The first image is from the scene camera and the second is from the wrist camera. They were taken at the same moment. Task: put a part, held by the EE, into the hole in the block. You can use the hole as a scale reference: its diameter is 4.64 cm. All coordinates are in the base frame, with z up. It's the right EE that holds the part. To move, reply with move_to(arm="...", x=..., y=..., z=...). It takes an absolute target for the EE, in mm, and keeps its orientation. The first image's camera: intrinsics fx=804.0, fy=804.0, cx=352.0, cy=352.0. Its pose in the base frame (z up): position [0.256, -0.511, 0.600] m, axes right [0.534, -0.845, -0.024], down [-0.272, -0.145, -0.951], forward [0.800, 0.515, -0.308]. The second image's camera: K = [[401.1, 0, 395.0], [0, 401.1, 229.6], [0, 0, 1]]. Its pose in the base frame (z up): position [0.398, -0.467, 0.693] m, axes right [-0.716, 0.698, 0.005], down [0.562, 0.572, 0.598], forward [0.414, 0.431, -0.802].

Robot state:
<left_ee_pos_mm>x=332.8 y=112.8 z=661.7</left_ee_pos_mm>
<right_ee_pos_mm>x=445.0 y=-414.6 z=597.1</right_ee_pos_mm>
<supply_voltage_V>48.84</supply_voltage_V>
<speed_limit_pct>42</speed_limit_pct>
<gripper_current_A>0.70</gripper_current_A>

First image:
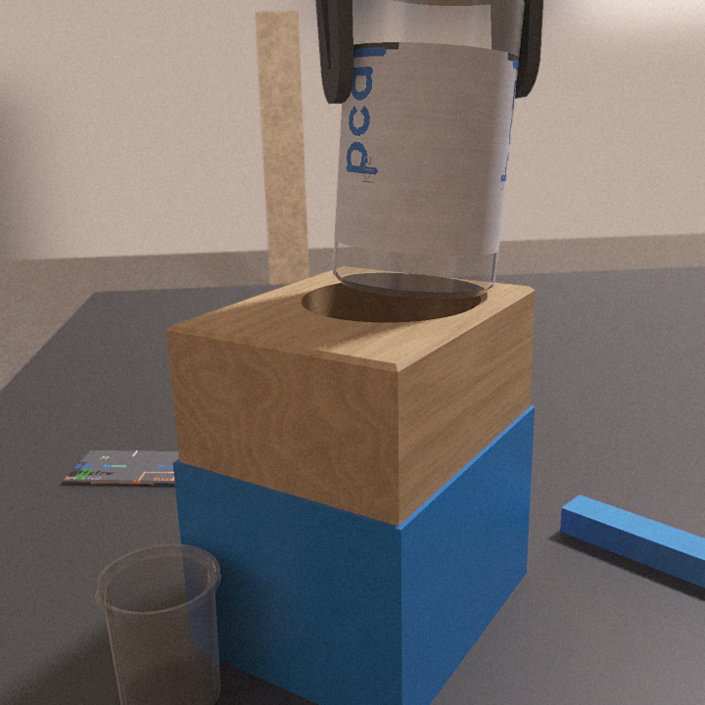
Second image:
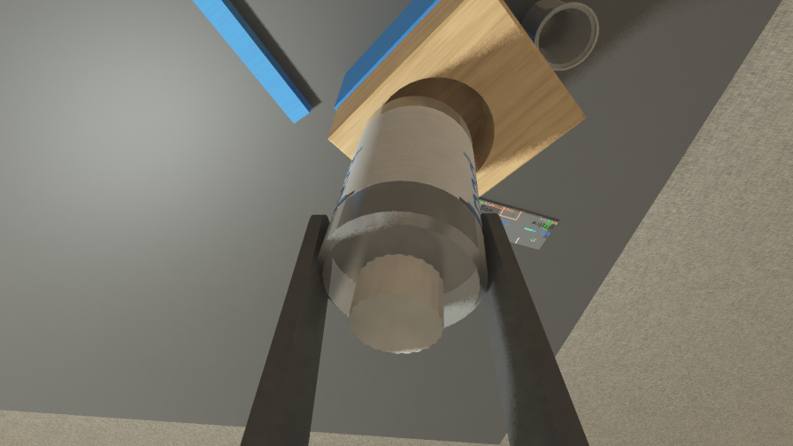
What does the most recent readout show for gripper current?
0.70 A

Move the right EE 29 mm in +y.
move_to(arm="right", x=445.0, y=-385.6, z=597.1)
